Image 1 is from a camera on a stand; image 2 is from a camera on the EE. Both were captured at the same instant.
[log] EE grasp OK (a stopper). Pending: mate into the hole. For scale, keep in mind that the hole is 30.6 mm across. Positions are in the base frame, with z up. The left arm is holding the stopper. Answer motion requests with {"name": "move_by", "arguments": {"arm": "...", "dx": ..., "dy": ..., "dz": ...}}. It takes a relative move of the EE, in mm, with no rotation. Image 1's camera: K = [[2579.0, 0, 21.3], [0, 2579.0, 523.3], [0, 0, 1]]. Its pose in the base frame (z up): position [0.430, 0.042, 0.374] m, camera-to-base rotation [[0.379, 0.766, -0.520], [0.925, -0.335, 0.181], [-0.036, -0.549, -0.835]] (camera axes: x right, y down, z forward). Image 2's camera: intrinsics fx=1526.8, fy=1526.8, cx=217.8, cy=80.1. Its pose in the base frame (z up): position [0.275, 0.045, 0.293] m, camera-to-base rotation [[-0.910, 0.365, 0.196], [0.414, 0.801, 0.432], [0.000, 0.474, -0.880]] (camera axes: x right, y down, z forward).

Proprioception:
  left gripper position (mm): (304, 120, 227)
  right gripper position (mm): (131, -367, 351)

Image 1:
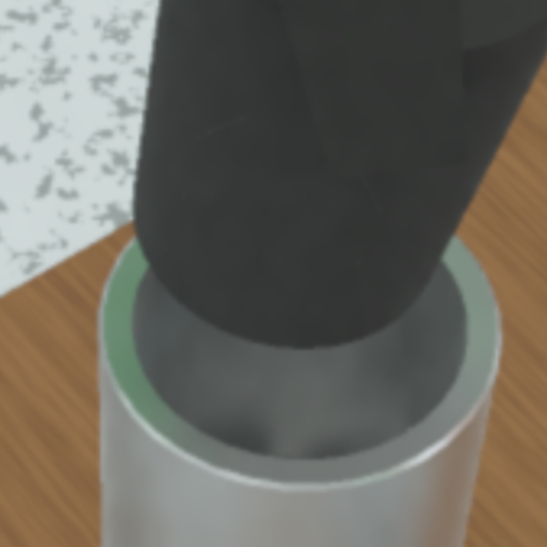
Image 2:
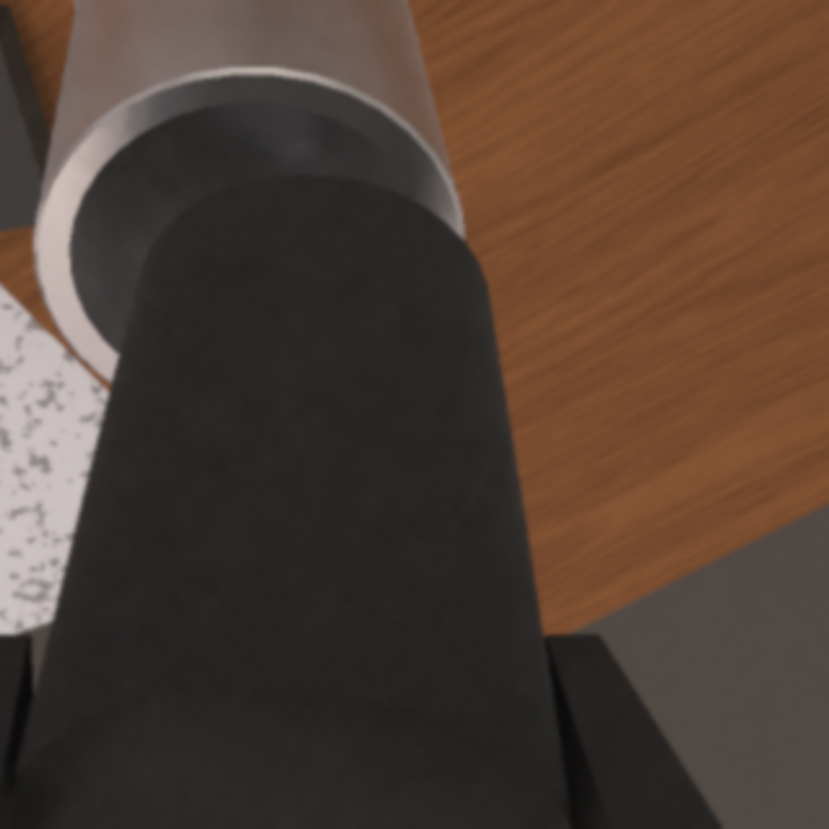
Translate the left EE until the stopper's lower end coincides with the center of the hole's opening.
{"name": "move_by", "arguments": {"arm": "left", "dx": 5, "dy": -1, "dz": -9}}
